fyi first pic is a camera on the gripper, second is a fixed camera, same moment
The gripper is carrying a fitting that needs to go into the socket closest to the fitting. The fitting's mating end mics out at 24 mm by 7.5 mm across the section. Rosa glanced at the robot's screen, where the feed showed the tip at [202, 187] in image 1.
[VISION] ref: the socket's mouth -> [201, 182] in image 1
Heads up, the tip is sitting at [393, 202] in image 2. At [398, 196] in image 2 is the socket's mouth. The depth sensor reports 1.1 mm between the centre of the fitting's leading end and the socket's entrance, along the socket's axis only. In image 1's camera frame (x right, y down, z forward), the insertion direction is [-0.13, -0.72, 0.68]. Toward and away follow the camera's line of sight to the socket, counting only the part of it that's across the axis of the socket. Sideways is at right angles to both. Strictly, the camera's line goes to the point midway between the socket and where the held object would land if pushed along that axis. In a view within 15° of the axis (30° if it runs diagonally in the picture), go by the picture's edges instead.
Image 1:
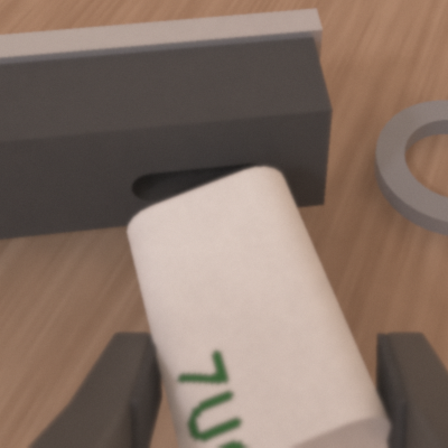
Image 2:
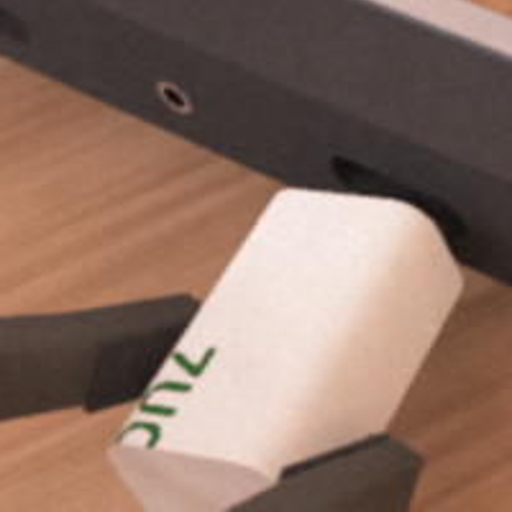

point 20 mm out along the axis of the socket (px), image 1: [210, 282]
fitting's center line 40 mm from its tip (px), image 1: [274, 403]
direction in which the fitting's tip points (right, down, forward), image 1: [-0.31, -0.69, 0.66]
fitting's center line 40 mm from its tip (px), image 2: [252, 435]
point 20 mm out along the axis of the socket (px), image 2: [308, 299]
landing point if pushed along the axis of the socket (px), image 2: [398, 196]
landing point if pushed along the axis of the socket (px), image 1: [201, 182]

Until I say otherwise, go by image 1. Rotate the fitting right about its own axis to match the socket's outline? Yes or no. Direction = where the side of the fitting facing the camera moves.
yes

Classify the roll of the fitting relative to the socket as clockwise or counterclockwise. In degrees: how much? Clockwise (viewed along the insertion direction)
counterclockwise, 11 deg

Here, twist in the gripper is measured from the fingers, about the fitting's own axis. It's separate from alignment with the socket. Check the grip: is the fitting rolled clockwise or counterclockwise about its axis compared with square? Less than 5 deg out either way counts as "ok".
counterclockwise
